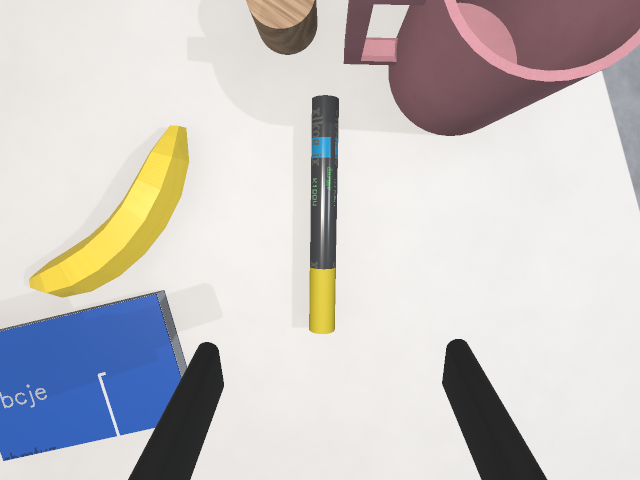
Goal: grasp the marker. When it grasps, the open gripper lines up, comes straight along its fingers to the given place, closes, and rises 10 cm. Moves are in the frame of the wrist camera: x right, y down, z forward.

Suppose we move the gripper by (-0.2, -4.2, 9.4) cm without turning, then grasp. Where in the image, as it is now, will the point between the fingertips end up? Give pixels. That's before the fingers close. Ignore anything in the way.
(323, 240)

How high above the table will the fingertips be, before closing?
0.9 cm

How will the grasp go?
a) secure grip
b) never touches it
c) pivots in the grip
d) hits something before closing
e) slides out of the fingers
a
